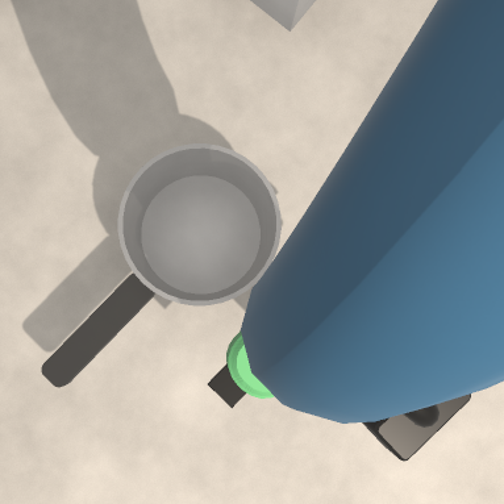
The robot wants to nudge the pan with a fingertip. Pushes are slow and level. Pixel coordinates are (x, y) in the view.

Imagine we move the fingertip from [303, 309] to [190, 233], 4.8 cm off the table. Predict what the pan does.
It slides along with almost no turn.
